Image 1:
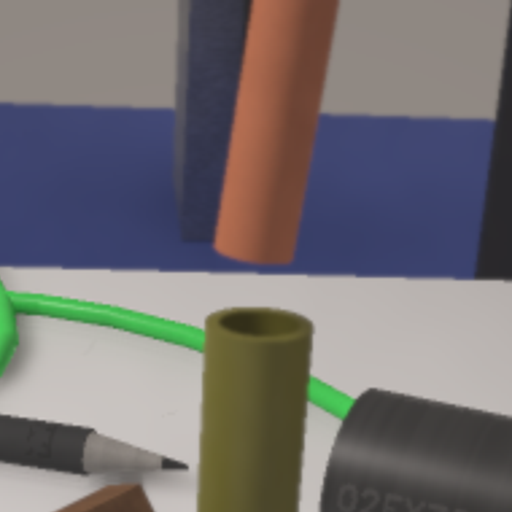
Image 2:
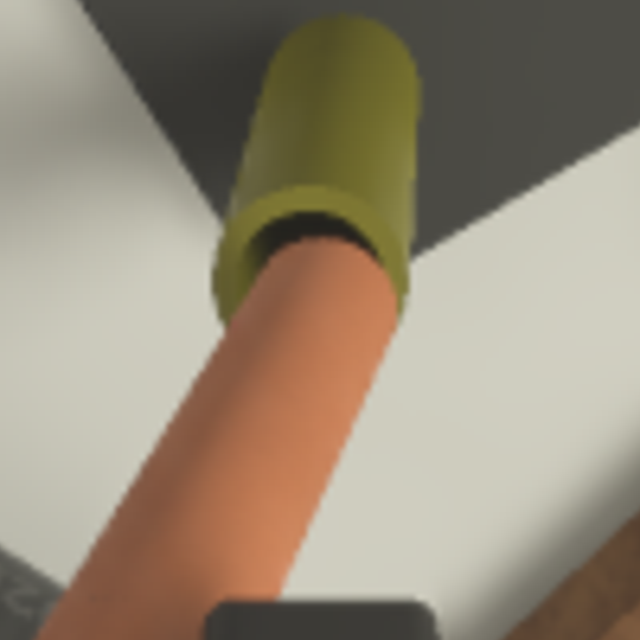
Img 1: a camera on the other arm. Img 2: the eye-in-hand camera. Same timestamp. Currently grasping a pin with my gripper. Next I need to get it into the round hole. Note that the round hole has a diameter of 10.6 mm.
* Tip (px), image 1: x=253, y=252
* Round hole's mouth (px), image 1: x=259, y=323
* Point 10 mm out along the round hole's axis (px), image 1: x=264, y=246
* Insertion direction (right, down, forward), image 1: [-0.04, 0.87, 0.50]
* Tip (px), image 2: x=324, y=310
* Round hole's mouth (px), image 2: x=309, y=283
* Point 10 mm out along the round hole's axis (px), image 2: x=302, y=324
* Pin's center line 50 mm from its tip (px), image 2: x=174, y=596
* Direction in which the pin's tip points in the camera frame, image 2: [0.20, -0.42, 0.88]
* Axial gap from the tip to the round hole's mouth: 9.4 mm
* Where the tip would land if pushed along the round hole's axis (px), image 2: x=330, y=271
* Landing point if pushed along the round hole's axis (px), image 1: x=249, y=325

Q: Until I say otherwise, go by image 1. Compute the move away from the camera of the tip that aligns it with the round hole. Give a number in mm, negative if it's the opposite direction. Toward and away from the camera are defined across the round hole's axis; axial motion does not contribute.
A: 1.1

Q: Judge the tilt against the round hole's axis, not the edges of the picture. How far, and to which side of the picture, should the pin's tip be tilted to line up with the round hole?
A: 6° to the right

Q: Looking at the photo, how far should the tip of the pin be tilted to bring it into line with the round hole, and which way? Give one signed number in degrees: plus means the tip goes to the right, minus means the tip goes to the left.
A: 6°

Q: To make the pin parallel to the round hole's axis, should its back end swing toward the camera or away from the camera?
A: Toward

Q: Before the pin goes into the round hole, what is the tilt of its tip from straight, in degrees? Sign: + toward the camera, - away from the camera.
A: +2°
